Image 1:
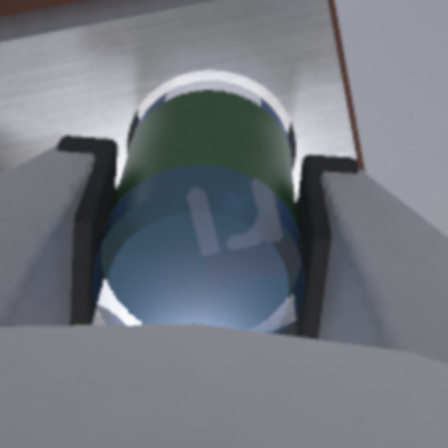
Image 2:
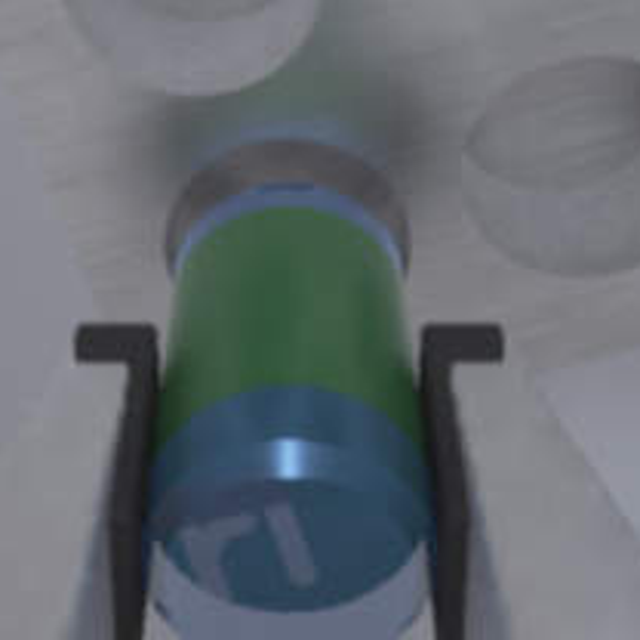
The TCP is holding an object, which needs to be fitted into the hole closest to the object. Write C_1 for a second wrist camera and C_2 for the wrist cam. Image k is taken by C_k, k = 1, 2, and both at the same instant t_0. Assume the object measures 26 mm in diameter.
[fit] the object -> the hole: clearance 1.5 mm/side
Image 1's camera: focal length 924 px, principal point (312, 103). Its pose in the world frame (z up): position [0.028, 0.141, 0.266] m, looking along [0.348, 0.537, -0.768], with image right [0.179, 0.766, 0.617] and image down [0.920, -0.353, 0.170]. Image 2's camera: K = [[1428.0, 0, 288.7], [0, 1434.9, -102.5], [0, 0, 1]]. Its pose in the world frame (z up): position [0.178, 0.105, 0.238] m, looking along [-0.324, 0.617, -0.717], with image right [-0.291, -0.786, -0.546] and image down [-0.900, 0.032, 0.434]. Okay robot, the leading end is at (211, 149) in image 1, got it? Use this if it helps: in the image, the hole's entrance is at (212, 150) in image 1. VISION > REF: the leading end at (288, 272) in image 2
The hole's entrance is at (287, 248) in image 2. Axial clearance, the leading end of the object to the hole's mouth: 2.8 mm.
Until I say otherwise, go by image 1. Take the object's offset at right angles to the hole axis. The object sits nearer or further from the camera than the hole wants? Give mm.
Nearer, 1 mm.
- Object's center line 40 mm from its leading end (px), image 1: (200, 272)
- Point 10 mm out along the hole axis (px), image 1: (210, 175)
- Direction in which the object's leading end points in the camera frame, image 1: [-0.07, -0.34, 0.94]
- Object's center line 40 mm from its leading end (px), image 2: (289, 537)
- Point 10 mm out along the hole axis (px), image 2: (287, 300)
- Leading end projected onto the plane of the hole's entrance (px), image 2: (288, 258)
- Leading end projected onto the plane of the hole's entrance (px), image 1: (212, 143)
